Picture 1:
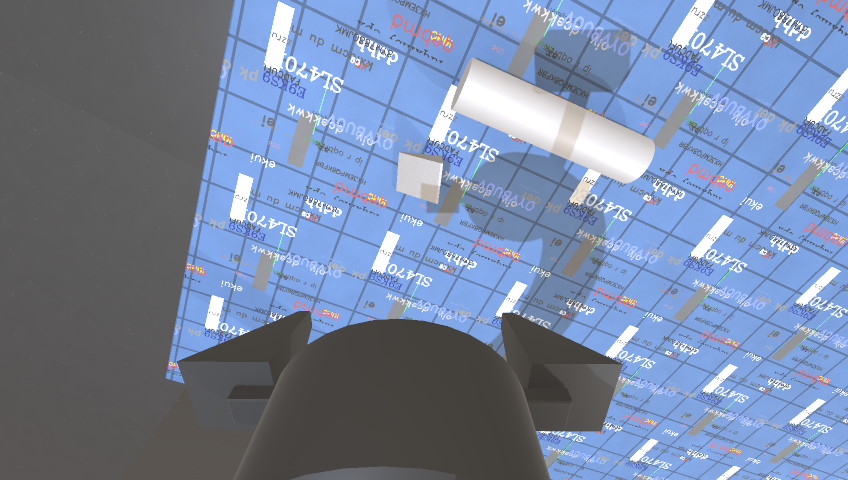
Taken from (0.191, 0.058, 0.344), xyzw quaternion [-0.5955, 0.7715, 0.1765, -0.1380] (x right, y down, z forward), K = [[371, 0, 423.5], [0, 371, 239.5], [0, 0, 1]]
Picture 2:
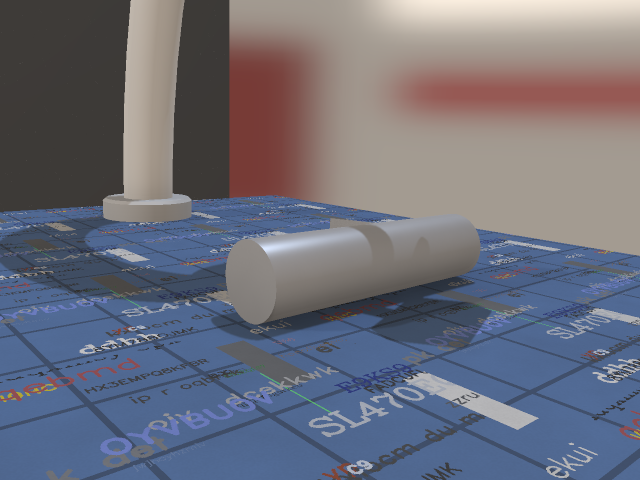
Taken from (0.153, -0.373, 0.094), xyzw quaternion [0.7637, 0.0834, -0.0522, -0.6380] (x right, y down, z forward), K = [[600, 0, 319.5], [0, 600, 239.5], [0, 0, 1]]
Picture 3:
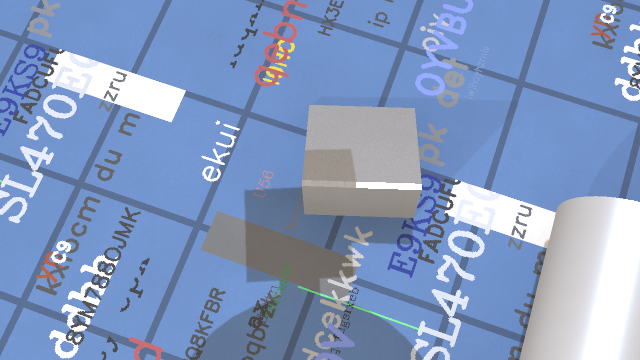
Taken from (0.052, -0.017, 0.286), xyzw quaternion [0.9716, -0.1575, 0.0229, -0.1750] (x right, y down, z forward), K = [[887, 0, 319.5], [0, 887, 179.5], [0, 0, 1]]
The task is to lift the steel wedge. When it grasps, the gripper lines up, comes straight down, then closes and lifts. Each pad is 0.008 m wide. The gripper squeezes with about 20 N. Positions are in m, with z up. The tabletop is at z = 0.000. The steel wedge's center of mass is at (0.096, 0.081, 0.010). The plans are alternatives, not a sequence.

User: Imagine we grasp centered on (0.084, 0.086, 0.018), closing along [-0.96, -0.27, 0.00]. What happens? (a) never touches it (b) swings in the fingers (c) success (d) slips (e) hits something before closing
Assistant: d

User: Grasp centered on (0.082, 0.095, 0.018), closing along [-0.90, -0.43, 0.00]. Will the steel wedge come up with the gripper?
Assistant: No.
